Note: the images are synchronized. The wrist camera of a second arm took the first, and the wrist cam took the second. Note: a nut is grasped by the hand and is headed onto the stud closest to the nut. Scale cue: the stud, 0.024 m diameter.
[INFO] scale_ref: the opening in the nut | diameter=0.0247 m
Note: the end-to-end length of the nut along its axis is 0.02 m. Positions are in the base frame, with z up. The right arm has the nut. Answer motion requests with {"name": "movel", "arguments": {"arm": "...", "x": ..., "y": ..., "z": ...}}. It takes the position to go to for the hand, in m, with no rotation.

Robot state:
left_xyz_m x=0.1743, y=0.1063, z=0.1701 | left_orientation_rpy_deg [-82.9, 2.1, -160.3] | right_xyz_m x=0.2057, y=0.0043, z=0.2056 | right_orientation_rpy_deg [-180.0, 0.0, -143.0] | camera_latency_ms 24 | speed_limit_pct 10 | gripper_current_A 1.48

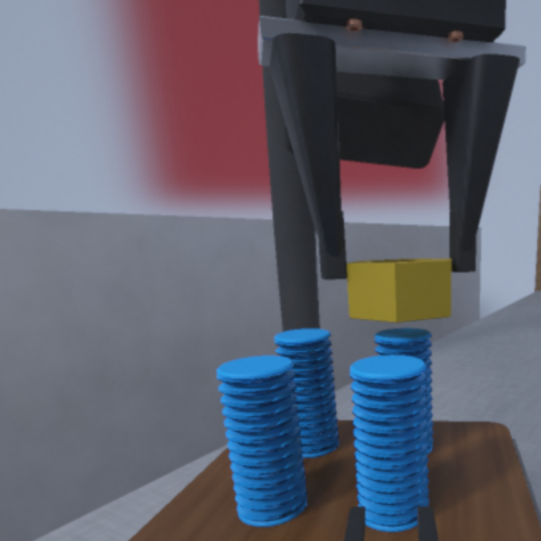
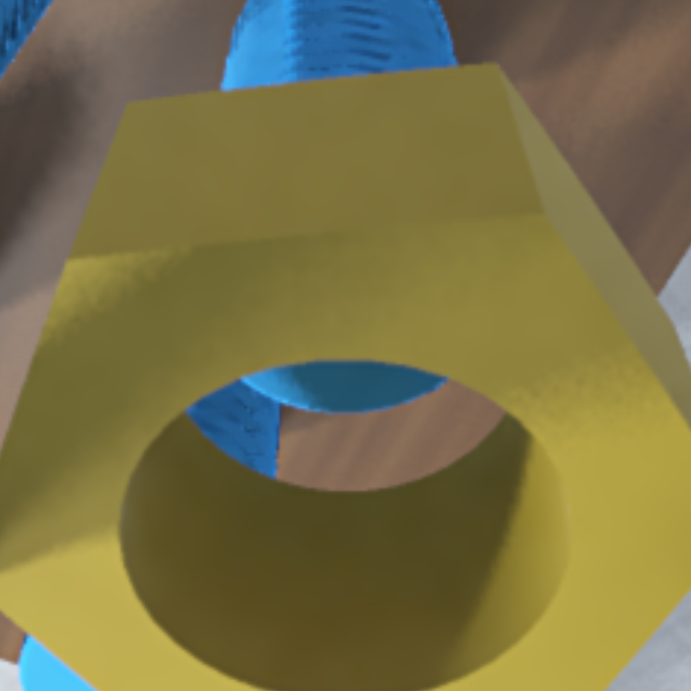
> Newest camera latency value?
24 ms
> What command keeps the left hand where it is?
{"name": "movel", "arguments": {"arm": "left", "x": 0.1743, "y": 0.1063, "z": 0.1701}}
